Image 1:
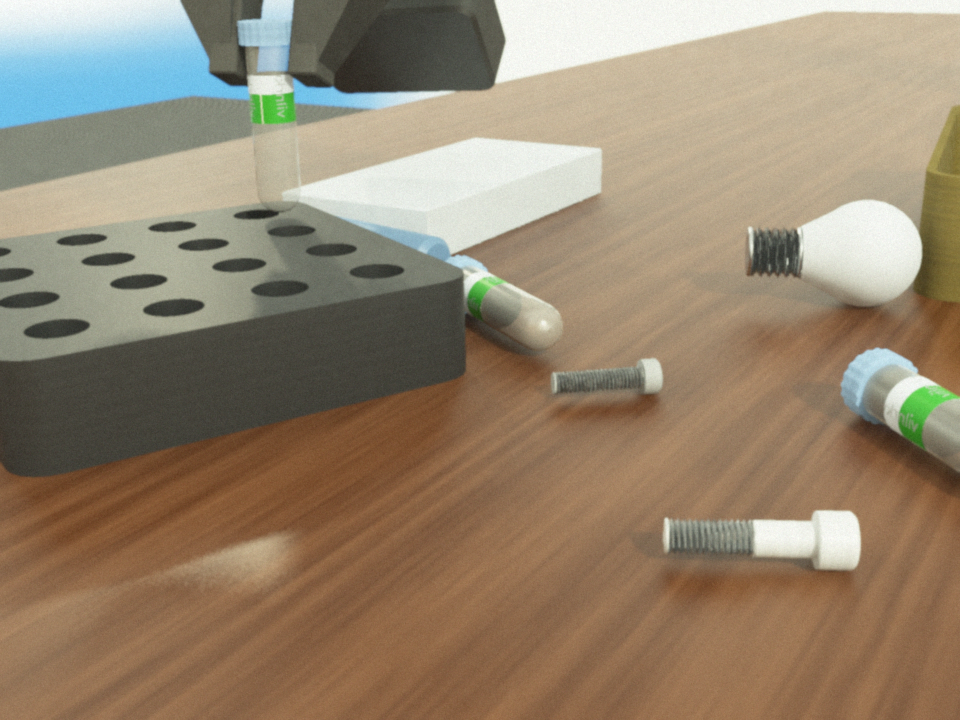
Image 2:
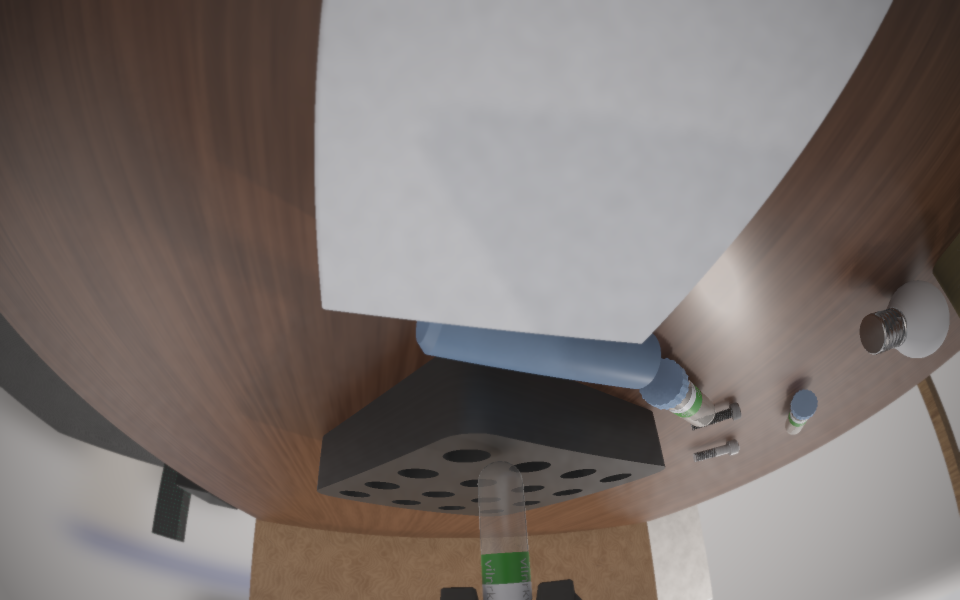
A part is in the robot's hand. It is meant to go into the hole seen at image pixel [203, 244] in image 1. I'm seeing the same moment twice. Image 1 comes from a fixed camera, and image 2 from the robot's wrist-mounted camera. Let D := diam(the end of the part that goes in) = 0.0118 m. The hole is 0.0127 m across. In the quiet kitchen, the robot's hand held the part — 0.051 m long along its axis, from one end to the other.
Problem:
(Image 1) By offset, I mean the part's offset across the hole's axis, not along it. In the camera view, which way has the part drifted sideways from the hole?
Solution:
To the right

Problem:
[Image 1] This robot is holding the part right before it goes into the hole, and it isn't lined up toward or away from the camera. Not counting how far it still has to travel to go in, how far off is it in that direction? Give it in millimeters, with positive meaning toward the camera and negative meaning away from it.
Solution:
-25.5 mm

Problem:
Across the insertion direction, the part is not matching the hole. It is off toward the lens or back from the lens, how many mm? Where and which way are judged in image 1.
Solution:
Back from the lens, 25.5 mm.

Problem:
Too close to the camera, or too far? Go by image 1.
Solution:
Too far.
